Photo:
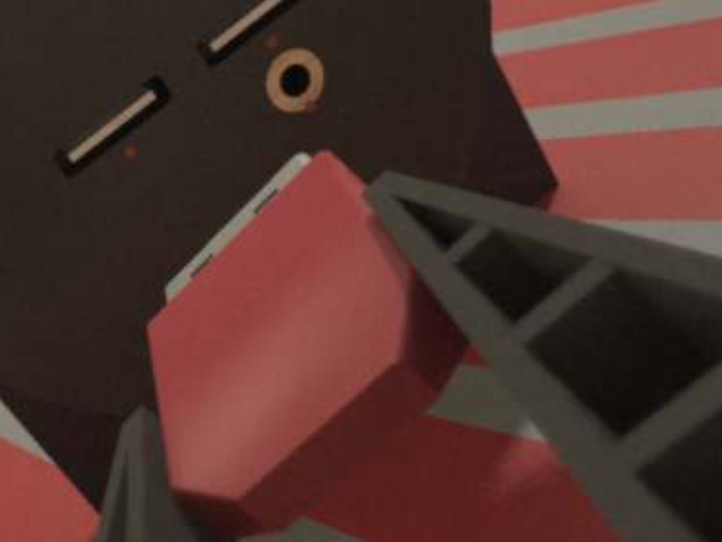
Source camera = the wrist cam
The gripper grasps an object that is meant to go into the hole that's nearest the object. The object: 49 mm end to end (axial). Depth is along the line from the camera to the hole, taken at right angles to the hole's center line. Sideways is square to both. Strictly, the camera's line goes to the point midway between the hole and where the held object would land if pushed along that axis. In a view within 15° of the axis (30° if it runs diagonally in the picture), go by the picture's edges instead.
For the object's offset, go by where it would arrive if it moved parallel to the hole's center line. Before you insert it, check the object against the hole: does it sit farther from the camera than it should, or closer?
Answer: Farther
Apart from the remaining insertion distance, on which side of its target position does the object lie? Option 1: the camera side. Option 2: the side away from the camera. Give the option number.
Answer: 2
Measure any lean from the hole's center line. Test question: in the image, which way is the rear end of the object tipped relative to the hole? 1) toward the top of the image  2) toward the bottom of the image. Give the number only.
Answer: 2
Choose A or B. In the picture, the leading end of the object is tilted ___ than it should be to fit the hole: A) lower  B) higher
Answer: B
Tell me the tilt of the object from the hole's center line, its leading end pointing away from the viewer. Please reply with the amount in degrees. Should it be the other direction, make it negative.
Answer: 6
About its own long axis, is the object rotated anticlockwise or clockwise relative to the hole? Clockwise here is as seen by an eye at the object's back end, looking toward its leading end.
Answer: anticlockwise
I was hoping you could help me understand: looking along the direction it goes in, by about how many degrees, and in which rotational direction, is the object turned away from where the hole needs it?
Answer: 14° counterclockwise
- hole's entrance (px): (112, 127)
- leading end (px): (244, 235)
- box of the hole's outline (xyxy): [54, 75, 171, 177]
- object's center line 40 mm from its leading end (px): (311, 394)
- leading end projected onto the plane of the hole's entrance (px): (113, 152)
